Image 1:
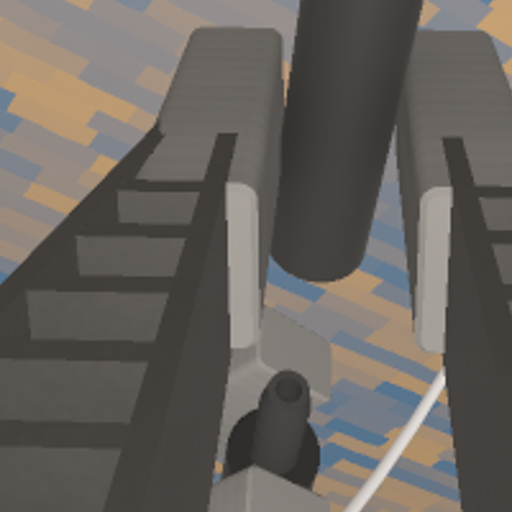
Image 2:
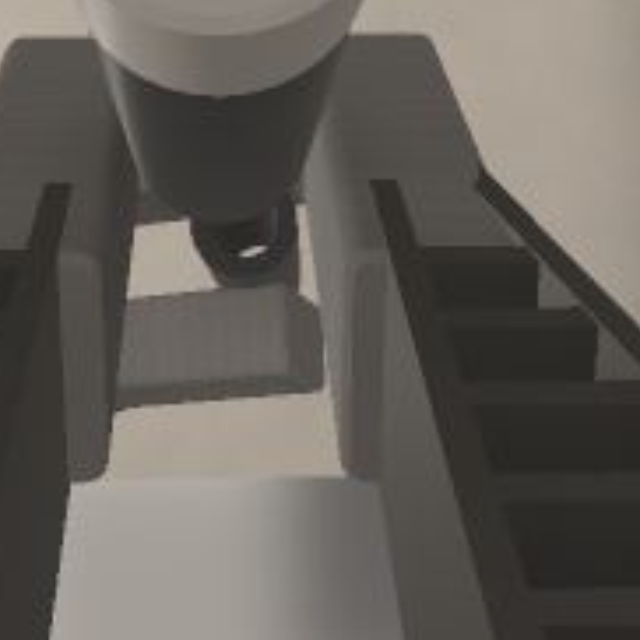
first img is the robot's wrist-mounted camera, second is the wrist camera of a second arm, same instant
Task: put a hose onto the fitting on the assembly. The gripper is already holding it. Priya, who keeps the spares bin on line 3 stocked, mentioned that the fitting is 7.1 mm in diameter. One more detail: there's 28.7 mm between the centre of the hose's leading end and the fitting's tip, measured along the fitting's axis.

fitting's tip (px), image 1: (288, 389)
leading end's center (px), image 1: (315, 242)
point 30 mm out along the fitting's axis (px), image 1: (322, 253)
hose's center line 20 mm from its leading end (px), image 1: (339, 116)
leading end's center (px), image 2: (243, 220)
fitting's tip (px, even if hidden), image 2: (220, 170)
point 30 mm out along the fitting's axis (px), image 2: (221, 217)
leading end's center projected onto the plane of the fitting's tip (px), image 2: (247, 176)
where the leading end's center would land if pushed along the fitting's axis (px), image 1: (285, 373)
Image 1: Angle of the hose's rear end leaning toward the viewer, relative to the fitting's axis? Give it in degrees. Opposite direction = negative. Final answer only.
-3
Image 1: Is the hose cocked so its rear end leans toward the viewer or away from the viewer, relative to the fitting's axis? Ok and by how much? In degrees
3° away
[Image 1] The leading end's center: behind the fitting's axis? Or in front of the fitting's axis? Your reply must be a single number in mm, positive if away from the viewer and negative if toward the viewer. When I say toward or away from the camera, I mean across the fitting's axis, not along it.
2
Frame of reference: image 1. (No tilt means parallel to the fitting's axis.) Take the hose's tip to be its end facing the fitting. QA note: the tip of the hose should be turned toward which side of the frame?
Left
